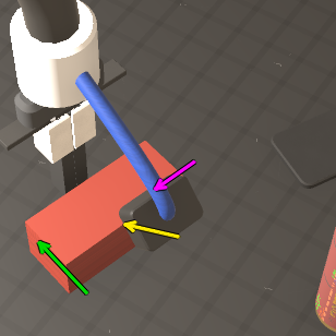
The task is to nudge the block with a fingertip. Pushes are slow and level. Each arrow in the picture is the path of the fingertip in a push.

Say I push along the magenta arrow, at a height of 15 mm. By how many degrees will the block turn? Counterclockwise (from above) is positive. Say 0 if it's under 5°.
0
